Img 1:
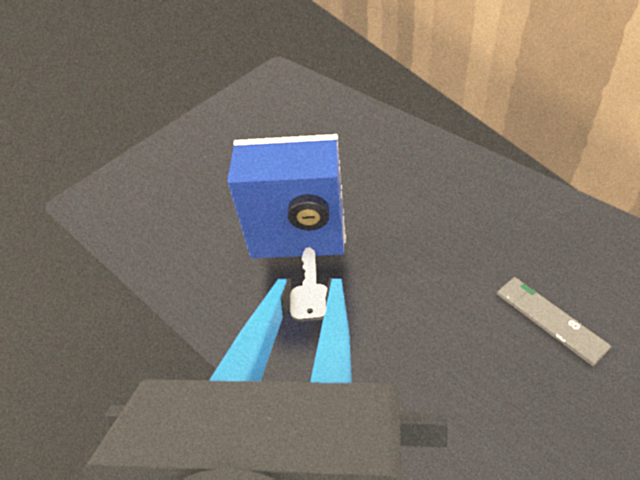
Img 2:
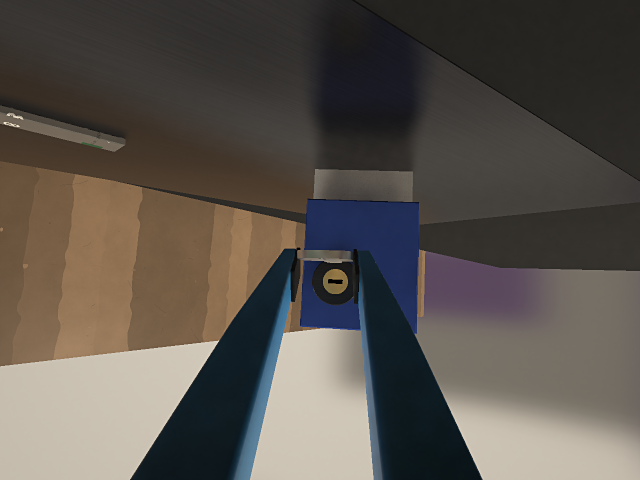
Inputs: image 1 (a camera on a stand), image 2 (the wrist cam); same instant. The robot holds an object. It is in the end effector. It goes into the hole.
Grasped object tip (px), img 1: x=308, y=248
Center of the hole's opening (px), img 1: x=308, y=217
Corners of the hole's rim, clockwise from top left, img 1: x=301, y=216, x=314, y=215, x=315, y=218, x=302, y=218
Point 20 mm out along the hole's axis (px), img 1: x=307, y=242
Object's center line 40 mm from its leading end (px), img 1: x=309, y=304
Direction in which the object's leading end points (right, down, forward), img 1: [-0.04, -0.76, 0.65]
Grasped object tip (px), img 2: x=336, y=260
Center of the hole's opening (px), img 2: x=335, y=281
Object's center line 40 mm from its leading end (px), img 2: x=325, y=255
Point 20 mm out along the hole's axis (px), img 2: x=333, y=281
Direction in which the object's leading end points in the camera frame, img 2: [0.15, 0.11, 0.98]
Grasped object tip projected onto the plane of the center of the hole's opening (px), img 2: x=337, y=262
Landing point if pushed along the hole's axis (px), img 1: x=308, y=228
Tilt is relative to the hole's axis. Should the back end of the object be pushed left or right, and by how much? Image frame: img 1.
Left, 3°
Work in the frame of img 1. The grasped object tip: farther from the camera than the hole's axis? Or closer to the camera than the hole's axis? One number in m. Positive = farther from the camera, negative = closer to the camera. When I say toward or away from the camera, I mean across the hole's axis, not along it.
0.0104
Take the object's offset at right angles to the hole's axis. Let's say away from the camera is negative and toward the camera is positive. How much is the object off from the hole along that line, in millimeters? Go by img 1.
-10.4 mm
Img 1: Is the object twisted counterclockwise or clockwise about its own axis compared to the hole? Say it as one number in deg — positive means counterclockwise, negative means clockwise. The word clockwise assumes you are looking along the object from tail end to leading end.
1
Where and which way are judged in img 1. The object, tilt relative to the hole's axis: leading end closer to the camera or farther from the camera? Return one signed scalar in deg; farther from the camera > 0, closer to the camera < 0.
1
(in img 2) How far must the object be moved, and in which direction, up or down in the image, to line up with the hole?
10.3 mm down
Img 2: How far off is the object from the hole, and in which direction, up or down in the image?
10.3 mm up
